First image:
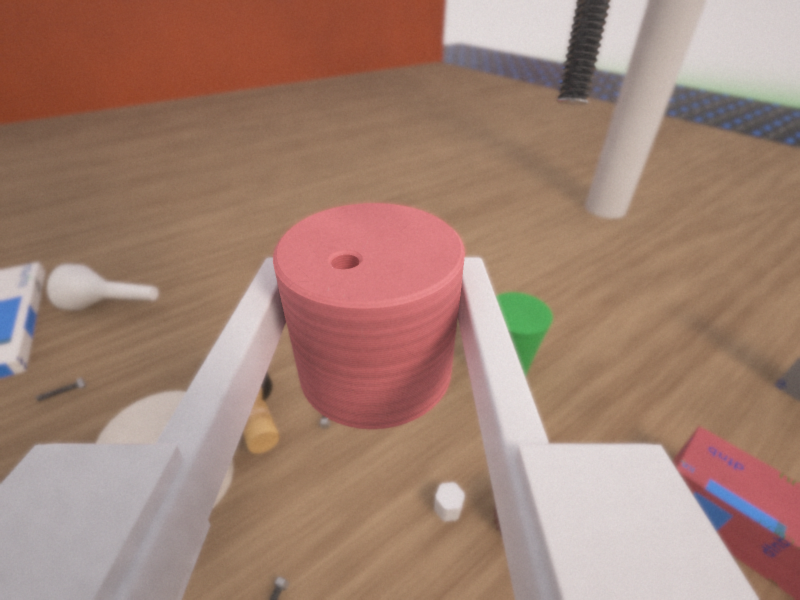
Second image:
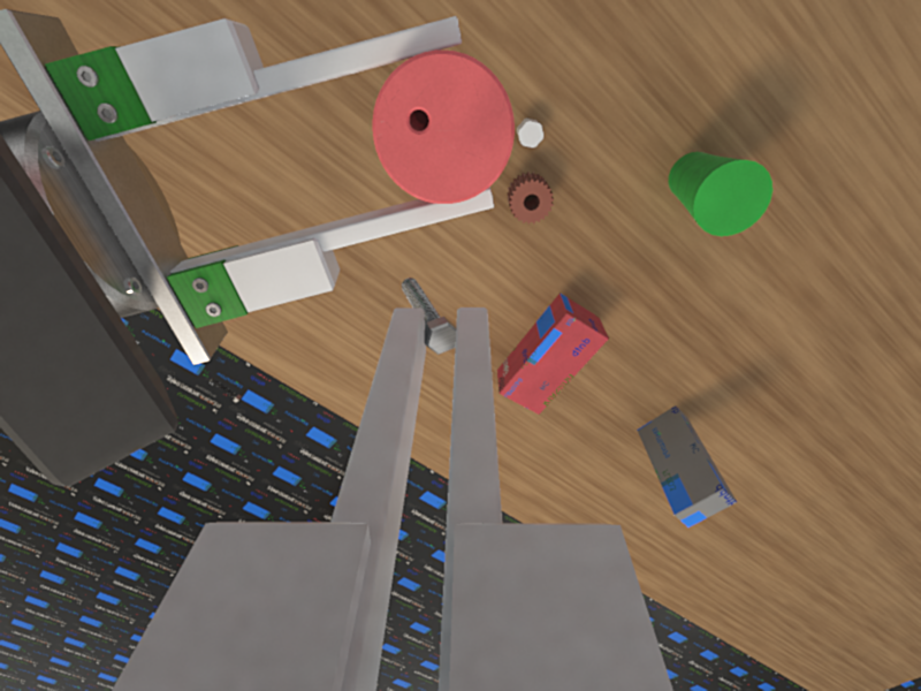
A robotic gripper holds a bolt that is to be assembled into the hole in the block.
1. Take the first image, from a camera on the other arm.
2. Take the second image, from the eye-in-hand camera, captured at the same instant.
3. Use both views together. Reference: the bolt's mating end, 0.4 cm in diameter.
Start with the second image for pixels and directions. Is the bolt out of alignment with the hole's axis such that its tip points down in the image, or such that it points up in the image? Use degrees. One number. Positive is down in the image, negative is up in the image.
-1.4
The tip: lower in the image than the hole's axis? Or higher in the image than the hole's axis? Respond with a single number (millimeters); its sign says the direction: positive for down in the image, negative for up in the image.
32
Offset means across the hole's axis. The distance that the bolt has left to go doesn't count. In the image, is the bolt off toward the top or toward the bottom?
Bottom
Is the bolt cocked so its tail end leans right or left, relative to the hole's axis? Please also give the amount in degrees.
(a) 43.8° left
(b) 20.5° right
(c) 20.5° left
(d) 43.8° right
b
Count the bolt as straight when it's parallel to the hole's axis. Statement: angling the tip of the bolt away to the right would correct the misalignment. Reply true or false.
true
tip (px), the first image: (571, 103)
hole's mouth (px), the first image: (344, 259)
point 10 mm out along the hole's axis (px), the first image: (340, 208)
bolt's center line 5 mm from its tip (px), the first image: (581, 58)
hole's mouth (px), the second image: (418, 120)
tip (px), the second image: (409, 285)
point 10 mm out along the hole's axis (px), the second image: (415, 125)
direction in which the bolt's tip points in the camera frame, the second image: [-0.34, -0.50, 0.80]
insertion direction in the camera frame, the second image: [0.02, -0.51, 0.86]
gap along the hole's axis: 29 mm
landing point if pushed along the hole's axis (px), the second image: (419, 244)
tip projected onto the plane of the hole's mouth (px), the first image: (528, 287)
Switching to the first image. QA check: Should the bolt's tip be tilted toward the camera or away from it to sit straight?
The tip should be tilted 20.2° away from the camera.
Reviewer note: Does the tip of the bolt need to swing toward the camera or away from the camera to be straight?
The tip needs to swing 20.2° away from the camera.
